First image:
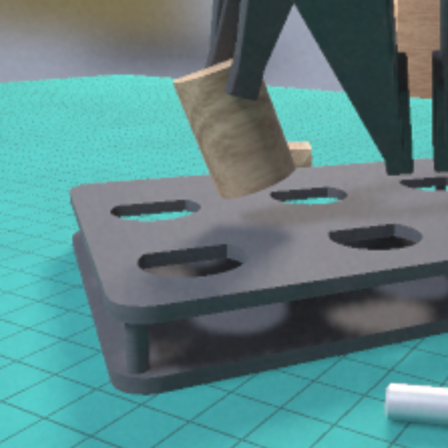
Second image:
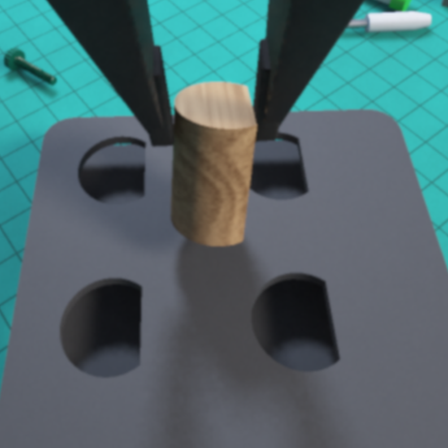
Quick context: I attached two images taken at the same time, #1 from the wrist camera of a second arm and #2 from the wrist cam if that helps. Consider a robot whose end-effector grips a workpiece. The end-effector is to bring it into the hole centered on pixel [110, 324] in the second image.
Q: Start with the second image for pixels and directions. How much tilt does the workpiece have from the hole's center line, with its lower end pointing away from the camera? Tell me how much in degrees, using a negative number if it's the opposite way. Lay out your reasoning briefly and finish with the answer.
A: Lower end at [214, 216]
30 mm back along its center line: [221, 125]
If it were straight, that would be at [216, 152]
The difference has a component of 30.9 px away from the camera
At about 3.12 px/mm, that's 30.9 / 3.12 = 9.9 mm
Its back end leans asin(9.9 / 30) = 19° that way, so its lower end points toward the camera
=> -19
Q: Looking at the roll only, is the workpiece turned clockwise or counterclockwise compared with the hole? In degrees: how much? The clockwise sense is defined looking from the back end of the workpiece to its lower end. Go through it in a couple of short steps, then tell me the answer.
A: Across its lower end, its midline runs from [179, 215] to [248, 216]
Matched to the hole, that would run from [179, 215] to [248, 216]
So it's rolled about 0°
=> 0°
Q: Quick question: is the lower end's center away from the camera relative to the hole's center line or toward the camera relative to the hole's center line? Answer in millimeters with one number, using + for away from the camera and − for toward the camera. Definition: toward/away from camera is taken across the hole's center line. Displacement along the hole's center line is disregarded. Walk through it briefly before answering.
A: The second image: lower end at [214, 216], hole at [110, 324]
The first image: lower end at [257, 180], hole at [375, 235]
Let g be the gap along the axis, d the offset away from the second image's camera, and s the offset to the right in the second image
s ≈ 31.9 mm
In the second image it looks 18.1 mm out along the axis: 0.38 g + 0.9 d - 0.23 s = 18.1
In the first image it looks 15.7 mm out along the axis: 0.96 g - 0.16 d + 0.25 s = 15.7
Solving: g = 11.9 mm, d = 23.2 mm
=> +23.2
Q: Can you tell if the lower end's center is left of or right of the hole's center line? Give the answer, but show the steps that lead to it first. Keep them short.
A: Lower end at [214, 216], hole at [110, 324]
Gap along the axis ≈ 12.0 mm
Pushed straight in, it lands at [213, 237]
Its miss has a component of 111.0 px right
Scale that way ≈ 3.48 px/mm
Offset = 111.0 / 3.48 = 31.9 mm
=> right
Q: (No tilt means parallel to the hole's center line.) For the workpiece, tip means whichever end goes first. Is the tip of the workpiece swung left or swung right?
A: It's swung left.
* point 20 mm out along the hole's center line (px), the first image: [377, 167]
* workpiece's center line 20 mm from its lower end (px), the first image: [234, 120]
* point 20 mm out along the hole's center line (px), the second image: [100, 294]
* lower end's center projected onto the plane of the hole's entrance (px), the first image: [257, 218]
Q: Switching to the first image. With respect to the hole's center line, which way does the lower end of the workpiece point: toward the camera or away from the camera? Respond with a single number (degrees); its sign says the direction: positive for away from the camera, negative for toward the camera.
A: +4
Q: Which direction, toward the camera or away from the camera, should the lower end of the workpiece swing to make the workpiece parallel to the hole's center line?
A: toward
